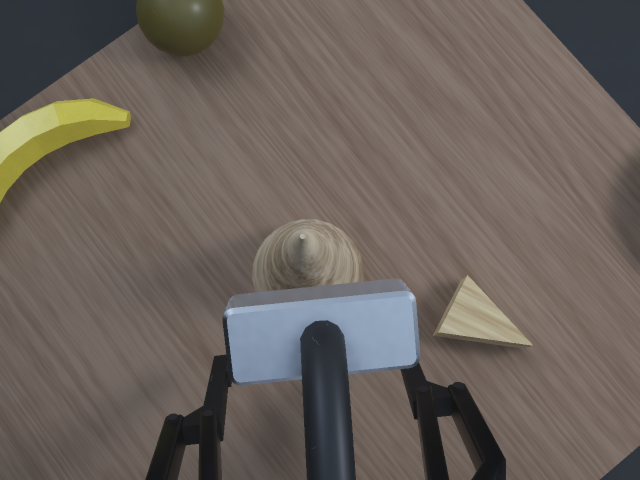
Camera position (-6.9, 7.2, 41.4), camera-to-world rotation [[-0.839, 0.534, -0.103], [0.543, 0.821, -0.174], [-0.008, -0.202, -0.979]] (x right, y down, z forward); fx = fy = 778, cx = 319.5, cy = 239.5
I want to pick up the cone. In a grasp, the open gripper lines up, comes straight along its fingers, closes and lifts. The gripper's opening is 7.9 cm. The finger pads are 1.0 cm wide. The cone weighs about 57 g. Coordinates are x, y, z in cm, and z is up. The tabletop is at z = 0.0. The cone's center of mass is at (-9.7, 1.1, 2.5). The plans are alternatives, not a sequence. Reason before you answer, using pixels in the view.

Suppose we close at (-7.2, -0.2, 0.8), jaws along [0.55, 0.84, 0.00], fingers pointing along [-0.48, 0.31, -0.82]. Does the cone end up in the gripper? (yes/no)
Open fingertips: (253, 351) and (257, 204)
Their height above the table: 0.8 cm
Way in: clear.
The fingers overlap it by 0.4 cm from their tips.
They only catch its edge, so the first finger pushes it aside.
Answer: no

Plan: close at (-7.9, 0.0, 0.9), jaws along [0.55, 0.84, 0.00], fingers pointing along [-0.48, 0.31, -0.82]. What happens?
Open fingertips: (267, 347) and (270, 199)
Their height above the table: 0.9 cm
Way in: clear.
The fingers overlap it by 1.2 cm from their tips.
They meet a corner or a slope.
That's too steep for friction to hold.
Answer: It slips out as the fingers close.

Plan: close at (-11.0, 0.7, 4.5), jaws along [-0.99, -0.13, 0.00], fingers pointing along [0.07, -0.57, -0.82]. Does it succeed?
Open fingertips: (261, 289) and (385, 186)
Their height above the table: 4.5 cm
Way in: clear.
The fingers overlap it by 2.6 cm from their tips.
Width at the pads: 3.4 cm
Once gripped, the pads press on it about 20° from head-on.
Weight: about 57 g
Center of mass: (306, 265)
The pads can hold that.
Answer: Yes

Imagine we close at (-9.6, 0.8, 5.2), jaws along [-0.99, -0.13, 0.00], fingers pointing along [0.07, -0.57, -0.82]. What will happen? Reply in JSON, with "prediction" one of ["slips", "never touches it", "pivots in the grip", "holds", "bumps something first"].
Open fingertips: (236, 306) and (364, 200)
Their height above the table: 5.2 cm
Way in: clear.
The fingers overlap it by 2.4 cm from their tips.
Width at the pads: 2.9 cm
Once gripped, the pads press on it about 20° from head-on.
Weight: about 57 g
Center of mass: (306, 265)
The pads can hold that.
Answer: {"prediction": "holds"}
